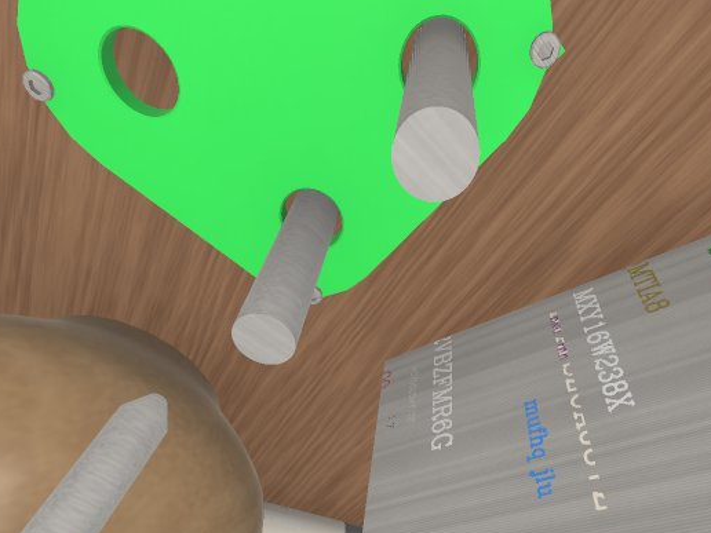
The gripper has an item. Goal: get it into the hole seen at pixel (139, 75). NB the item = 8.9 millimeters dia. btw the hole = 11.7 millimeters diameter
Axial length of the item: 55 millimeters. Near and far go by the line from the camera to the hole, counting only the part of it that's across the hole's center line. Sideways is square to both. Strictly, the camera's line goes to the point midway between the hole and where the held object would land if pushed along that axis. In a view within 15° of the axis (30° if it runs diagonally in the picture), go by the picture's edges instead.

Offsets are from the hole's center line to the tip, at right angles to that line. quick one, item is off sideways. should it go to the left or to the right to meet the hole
to the left

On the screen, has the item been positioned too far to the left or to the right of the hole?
It has been positioned too far to the right.

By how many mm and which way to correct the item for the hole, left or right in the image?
32 mm left

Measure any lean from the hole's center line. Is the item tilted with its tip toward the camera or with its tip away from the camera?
It's tilted 8° with its tip toward the camera.

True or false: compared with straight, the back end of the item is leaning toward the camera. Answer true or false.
false

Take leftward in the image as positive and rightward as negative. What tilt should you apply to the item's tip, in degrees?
4°

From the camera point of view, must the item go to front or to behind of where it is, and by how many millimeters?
To front, 32 mm

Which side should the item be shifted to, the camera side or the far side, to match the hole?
The camera side, 32 mm.
